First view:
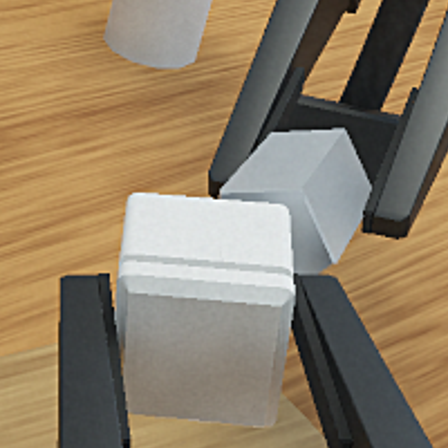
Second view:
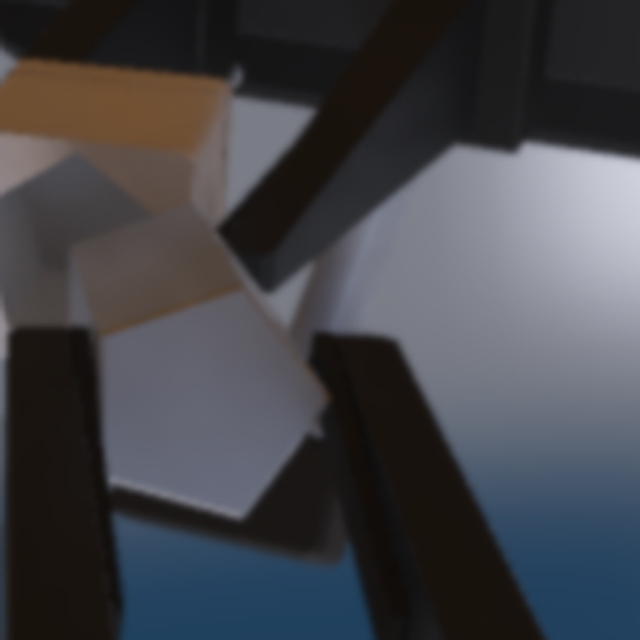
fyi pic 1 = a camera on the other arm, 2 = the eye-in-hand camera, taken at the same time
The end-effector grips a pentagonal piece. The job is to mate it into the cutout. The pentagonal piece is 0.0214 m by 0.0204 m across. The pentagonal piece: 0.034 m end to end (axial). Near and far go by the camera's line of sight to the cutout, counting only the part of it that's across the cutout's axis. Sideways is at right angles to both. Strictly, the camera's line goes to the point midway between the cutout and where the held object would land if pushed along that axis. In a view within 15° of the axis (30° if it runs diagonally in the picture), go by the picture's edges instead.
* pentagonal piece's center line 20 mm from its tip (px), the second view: (183, 359)
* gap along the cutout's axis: 3.9 mm
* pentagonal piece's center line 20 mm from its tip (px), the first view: (295, 203)
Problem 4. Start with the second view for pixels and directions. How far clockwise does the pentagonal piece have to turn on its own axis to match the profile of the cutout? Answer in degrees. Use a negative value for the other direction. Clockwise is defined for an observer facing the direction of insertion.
-14
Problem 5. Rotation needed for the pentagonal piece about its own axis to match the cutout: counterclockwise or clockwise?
counterclockwise
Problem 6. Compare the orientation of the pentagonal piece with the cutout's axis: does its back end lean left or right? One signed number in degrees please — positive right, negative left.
+11
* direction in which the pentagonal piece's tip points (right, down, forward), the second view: [0.00, -0.22, 0.98]
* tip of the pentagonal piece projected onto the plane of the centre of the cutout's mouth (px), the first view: (266, 257)
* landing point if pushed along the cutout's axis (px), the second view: (166, 290)
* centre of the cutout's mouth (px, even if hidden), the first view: (201, 266)
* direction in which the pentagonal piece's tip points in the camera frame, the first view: [-0.43, 0.32, -0.85]
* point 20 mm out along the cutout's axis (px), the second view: (26, 335)
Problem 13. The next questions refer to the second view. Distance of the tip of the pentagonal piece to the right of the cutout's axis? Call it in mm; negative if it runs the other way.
+10.3
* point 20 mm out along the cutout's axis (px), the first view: (203, 199)
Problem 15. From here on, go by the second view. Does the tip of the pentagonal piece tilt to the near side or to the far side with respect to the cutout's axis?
far side
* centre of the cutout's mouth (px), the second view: (72, 254)
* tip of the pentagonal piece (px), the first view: (266, 243)
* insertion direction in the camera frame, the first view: [-0.15, 0.53, -0.83]
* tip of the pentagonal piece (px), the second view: (159, 305)
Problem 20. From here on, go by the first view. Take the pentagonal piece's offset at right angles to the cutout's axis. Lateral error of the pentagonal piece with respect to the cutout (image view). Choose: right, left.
Right
